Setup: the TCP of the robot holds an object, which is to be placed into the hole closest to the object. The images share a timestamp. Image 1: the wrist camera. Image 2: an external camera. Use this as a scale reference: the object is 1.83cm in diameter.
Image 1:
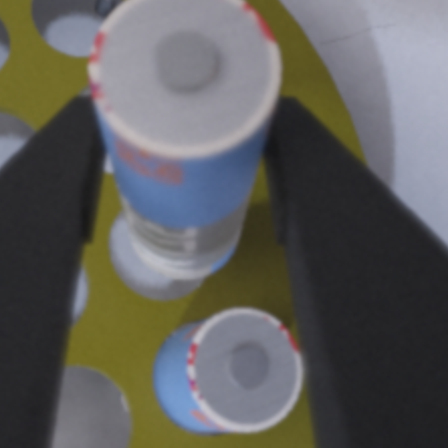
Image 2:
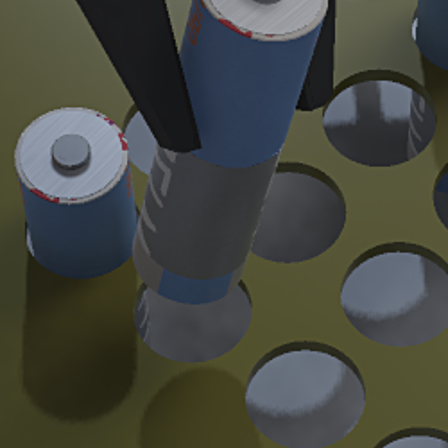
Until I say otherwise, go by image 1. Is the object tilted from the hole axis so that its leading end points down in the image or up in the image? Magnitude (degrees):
down, 1°
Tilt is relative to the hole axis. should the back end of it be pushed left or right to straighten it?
right
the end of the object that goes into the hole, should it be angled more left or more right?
left
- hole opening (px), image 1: (162, 245)
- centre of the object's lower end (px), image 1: (184, 224)
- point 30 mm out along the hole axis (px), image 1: (203, 207)
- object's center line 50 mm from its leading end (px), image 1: (184, 119)
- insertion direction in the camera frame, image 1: [-0.23, 0.32, 0.92]
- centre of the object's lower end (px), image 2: (187, 258)
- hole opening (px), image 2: (192, 309)
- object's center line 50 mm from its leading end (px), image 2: (244, 57)
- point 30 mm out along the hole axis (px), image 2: (184, 217)
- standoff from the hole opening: 17 mm
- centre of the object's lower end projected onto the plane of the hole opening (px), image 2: (192, 309)
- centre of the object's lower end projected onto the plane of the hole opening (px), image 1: (162, 245)
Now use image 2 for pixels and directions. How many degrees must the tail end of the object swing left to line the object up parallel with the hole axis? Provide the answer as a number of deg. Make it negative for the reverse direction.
12
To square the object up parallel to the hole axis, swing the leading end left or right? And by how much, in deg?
right, 12°
